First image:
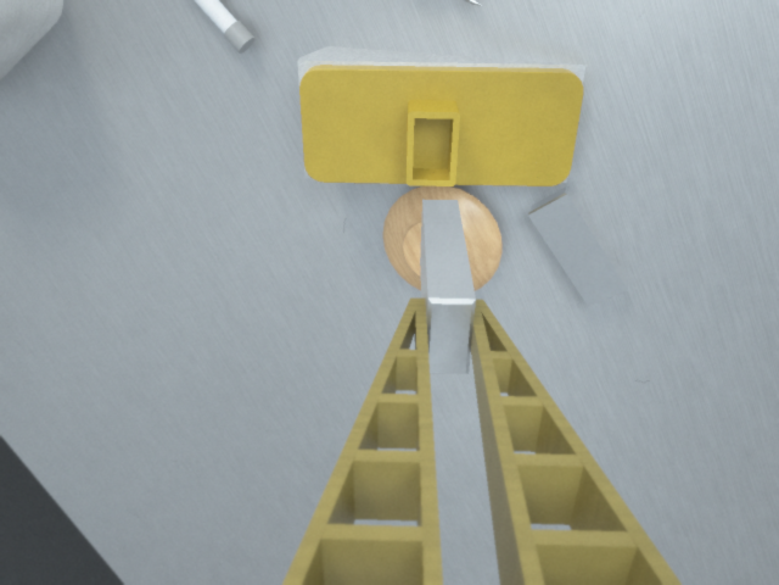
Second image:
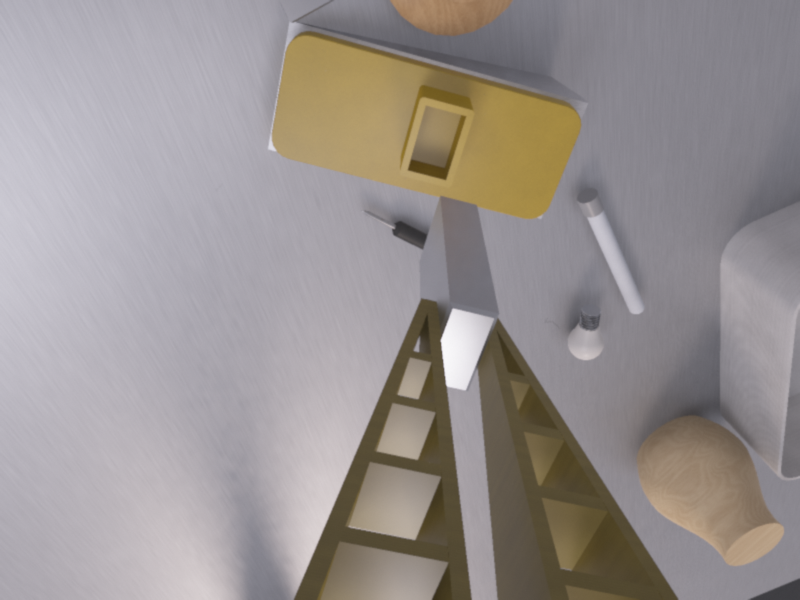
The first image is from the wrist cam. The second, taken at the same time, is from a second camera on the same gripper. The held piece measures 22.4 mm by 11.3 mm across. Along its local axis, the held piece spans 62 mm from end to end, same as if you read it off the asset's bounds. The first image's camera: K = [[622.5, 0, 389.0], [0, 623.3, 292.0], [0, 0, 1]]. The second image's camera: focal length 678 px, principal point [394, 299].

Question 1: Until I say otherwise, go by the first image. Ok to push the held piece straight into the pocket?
Yes. It's lined up and straight, so guide it straight in.
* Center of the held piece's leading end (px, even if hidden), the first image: [438, 230]
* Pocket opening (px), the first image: [432, 150]
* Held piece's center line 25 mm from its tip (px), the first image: [441, 266]
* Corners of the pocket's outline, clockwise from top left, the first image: [414, 118], [453, 118], [449, 180], [412, 179]
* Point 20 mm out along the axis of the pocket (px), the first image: [434, 165]
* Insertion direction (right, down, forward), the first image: [0.02, -0.51, 0.86]
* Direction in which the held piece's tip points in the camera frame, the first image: [0.02, -0.51, 0.86]
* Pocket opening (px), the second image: [436, 143]
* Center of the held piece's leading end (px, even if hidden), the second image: [447, 232]
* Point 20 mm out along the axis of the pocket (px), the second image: [437, 160]
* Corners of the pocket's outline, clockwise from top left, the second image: [425, 105], [466, 116], [446, 180], [407, 170]
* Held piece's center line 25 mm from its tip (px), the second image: [451, 271]
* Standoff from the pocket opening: 83 mm
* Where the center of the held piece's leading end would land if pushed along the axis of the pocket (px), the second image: [438, 144]
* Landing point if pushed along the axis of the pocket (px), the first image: [430, 149]
